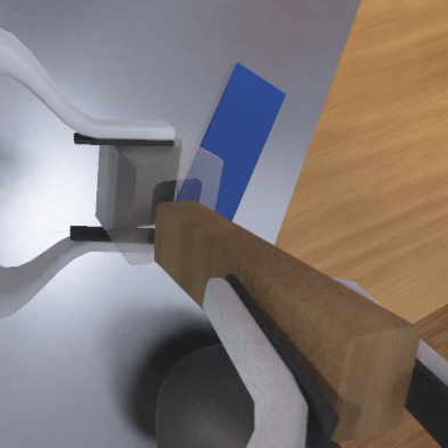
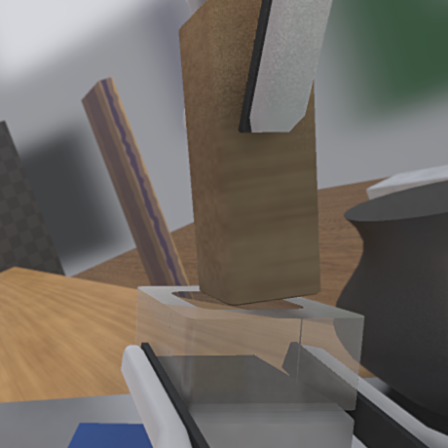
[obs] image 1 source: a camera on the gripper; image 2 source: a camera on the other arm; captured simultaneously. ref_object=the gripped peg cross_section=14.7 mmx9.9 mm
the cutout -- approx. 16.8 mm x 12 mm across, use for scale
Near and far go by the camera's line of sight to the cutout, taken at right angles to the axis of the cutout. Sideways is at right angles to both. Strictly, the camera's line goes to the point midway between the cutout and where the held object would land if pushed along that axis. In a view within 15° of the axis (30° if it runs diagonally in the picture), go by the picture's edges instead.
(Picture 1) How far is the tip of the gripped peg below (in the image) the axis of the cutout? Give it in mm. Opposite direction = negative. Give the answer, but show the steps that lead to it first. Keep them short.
Tip at [174, 230], cutout at [174, 213]
Gap along the axis ≈ 1.2 mm
Pushed straight in, it lands at [171, 228]
Its miss has a component of 12.7 px down in the image
Scale that way ≈ 4.4 px/mm
Offset = 12.7 / 4.4 = 2.9 mm
Answer: 2.9

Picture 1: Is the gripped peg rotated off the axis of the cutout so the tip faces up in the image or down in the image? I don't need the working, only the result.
down

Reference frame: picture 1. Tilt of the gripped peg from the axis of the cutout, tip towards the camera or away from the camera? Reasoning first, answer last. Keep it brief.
Tip at [174, 230]
30 mm back along its center line: [275, 308]
If it were straight, that would be at [275, 329]
The difference has a component of 14.0 px towards the camera
At about 4.05 px/mm, that's 14.0 / 4.05 = 3.5 mm
Its back end leans asin(3.5 / 30) = 7° that way, so its tip points away from the camera
Answer: away

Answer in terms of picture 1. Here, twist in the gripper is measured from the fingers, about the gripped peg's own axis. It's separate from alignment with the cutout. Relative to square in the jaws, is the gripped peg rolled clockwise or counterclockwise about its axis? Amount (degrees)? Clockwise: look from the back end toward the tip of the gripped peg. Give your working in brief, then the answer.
Across its tip, its midline runs from [172, 260] to [176, 200]
Square in the fingers, that would run from [172, 260] to [177, 200]
So it's rolled about 2° counterclockwise
Answer: 2° counterclockwise

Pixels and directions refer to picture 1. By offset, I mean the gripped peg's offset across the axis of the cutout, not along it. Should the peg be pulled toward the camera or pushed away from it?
pulled

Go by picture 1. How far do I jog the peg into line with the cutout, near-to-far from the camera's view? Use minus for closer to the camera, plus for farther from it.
-2.6 mm
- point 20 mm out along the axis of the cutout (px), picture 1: [233, 266]
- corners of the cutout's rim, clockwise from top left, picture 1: [154, 182], [203, 177], [192, 241], [146, 248]
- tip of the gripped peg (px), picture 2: [255, 292]
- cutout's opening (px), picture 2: [231, 299]
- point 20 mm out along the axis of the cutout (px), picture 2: [238, 181]
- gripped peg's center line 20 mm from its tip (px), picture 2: [248, 174]
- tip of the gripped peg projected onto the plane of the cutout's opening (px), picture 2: [254, 299]

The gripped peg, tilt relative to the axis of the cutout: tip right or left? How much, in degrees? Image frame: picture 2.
6° right

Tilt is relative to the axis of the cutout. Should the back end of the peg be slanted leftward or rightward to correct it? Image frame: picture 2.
It should be slanted rightward.

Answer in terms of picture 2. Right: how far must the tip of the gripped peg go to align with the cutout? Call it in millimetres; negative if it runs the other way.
-3.3

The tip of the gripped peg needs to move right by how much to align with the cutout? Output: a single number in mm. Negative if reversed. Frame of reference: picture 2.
-3.3
